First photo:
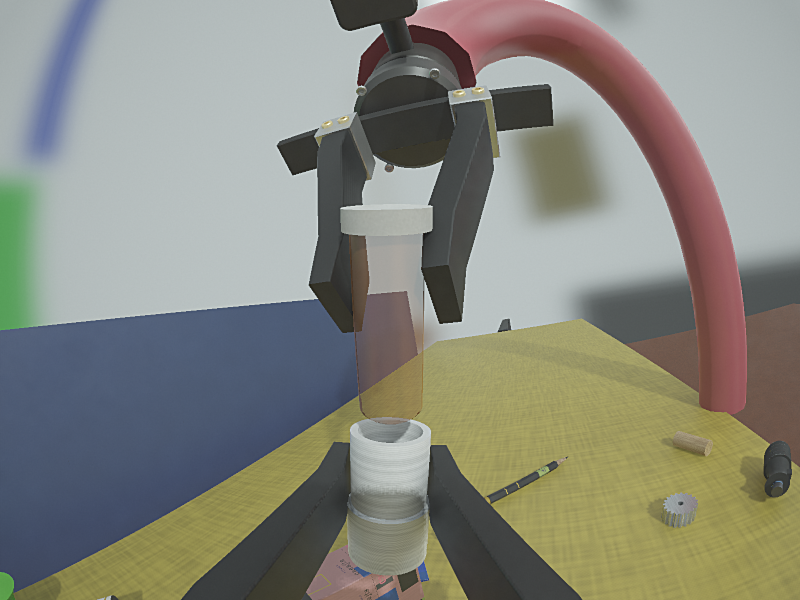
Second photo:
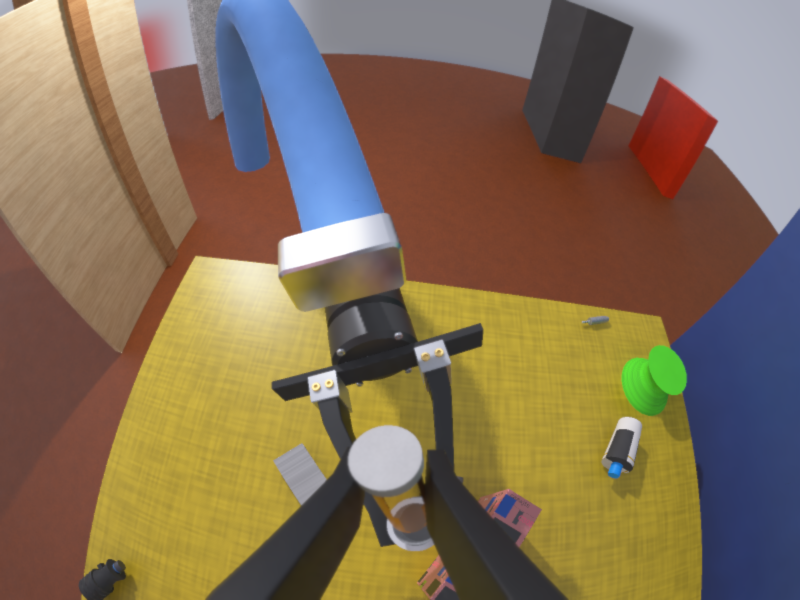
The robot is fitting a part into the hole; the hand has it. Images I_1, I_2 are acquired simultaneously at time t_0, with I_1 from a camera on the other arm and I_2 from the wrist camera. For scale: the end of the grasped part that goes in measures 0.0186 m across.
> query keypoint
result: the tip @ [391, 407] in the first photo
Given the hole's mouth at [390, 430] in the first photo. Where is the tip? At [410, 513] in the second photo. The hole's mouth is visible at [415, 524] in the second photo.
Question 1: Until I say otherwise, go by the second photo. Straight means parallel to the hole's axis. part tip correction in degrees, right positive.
-2

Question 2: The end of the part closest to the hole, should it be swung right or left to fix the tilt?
It should be swung left.

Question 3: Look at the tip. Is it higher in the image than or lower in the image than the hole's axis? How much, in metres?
Higher, 0.005 m

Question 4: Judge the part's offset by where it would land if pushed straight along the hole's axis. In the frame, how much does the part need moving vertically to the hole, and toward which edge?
5 mm, toward the bottom edge

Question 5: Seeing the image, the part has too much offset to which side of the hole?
The left

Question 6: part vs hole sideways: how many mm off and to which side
1 mm, left

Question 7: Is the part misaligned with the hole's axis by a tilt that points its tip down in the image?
Yes

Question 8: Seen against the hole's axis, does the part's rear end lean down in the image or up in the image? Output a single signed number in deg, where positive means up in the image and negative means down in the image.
+18
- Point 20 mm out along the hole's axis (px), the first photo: [392, 370]
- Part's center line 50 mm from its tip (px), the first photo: [387, 237]
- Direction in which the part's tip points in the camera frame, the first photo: [0.01, 0.95, 0.32]
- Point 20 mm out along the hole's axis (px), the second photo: [410, 526]
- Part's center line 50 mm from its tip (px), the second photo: [389, 467]
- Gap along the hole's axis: 0.010 m
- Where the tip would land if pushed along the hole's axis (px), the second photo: [412, 513]
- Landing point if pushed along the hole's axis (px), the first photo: [390, 436]

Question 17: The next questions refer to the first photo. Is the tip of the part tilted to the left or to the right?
The tip is tilted to the right.
